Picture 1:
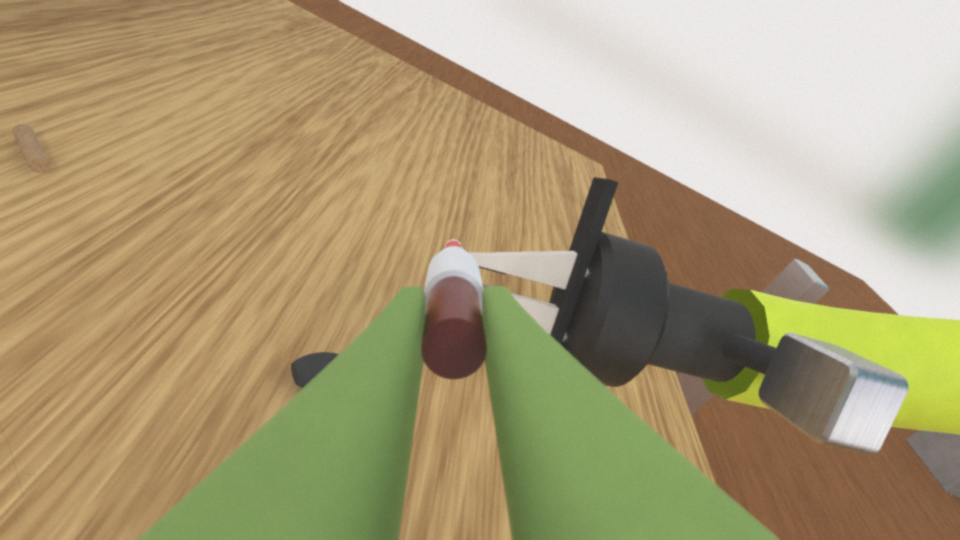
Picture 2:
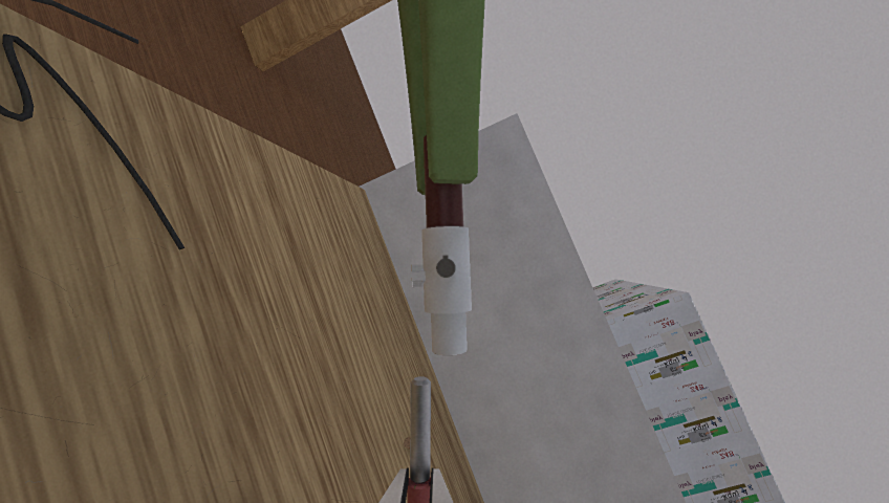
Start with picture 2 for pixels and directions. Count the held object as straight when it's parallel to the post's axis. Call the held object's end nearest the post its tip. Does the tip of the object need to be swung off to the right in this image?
No.

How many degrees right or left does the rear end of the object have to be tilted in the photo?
2° right.

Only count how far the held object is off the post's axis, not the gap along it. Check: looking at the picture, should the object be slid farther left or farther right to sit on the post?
Farther left

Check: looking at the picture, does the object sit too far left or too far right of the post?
Too far right

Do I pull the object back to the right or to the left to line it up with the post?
left

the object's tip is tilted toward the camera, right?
no

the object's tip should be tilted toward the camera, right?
yes

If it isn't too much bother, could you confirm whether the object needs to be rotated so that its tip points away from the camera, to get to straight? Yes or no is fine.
No
